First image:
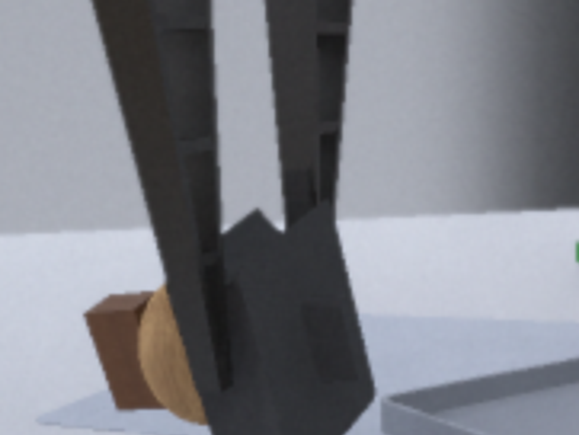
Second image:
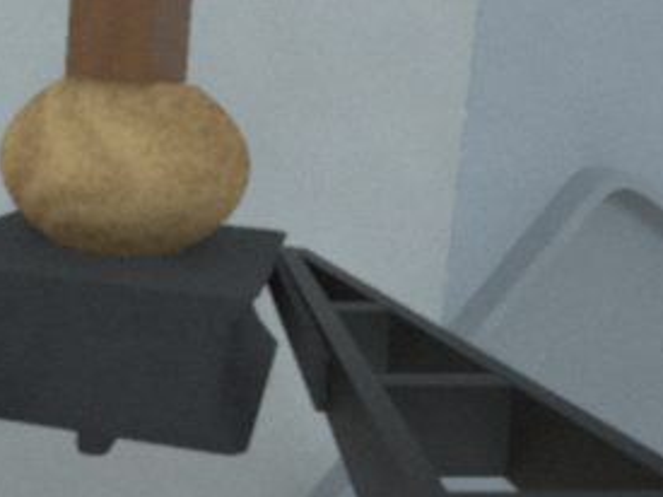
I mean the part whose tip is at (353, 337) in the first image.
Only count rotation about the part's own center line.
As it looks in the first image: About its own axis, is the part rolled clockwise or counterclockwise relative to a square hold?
Counterclockwise
